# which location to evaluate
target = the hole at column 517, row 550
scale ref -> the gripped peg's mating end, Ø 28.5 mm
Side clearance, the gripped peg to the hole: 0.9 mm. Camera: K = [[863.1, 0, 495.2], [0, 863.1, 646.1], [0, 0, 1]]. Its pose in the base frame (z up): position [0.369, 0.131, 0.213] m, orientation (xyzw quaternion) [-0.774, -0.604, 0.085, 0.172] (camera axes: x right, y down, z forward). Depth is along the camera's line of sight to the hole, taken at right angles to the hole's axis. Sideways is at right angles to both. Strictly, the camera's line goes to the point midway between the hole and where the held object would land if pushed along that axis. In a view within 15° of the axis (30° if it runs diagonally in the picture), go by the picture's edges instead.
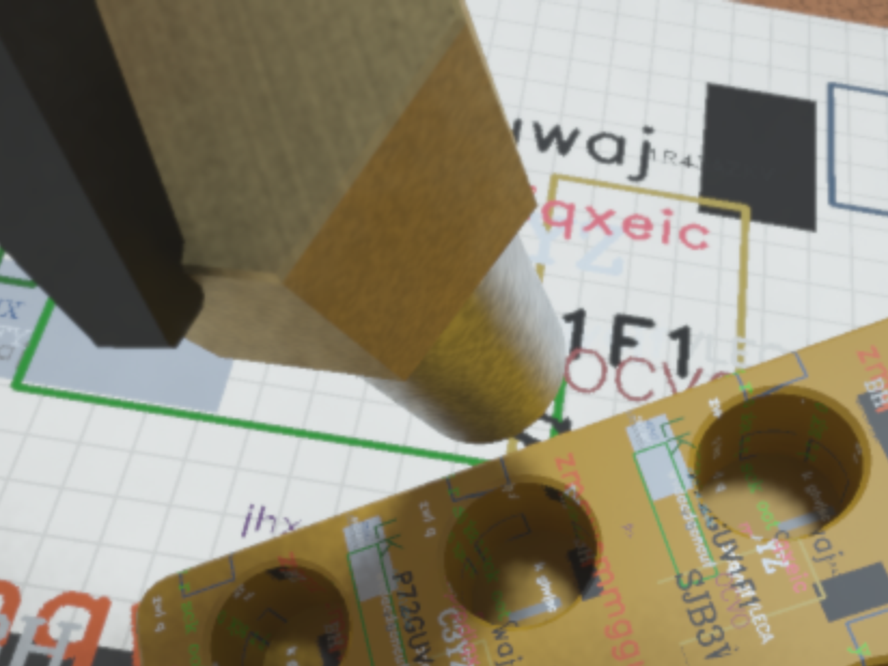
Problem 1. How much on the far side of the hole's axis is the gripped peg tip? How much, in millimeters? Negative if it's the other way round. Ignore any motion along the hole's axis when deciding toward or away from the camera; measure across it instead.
+21
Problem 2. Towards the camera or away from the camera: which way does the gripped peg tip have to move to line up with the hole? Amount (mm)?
Towards, 21 mm
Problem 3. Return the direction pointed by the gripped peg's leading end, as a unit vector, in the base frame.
[-0.30, 0.39, -0.87]
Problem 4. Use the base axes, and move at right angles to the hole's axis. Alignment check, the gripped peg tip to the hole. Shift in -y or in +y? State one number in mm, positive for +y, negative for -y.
-5
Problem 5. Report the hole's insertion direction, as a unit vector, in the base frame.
[0.00, 0.30, -0.96]
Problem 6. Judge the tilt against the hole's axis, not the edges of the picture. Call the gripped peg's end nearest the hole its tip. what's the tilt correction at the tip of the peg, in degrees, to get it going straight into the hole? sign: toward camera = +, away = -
+17°
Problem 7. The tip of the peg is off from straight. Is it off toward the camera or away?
away
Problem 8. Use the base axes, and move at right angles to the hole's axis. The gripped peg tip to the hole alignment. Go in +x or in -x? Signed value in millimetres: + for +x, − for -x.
+22
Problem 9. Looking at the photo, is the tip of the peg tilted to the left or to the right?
To the right.
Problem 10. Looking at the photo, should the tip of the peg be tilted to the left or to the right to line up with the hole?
To the left.
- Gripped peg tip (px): (482, 360)
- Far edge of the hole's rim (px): (491, 487)
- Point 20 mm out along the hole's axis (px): (495, 504)
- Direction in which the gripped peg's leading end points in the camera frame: [0.23, -0.03, 0.97]
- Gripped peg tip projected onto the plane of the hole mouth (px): (515, 447)
